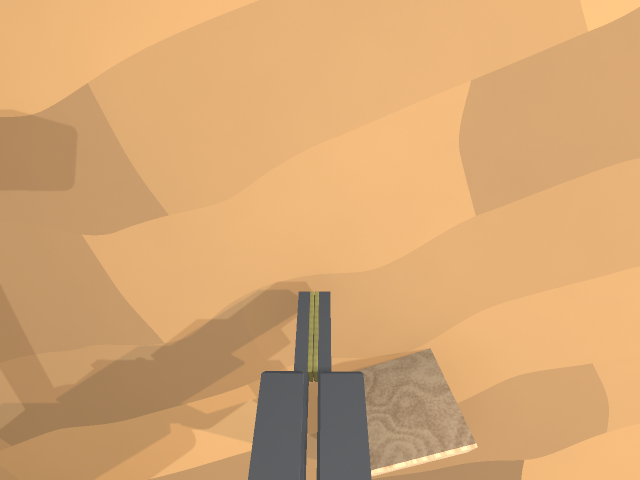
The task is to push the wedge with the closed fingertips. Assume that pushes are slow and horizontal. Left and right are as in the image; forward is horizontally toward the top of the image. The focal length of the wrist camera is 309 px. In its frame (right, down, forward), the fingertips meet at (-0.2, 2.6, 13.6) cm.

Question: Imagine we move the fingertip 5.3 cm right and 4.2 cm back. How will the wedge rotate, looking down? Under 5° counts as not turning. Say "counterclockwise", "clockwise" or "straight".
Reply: clockwise

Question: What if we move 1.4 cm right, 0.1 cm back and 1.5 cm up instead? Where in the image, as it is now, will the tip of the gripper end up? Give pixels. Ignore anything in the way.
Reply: (349, 319)

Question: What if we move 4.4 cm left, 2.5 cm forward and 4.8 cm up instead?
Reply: (144, 305)

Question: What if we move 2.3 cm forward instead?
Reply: (314, 248)
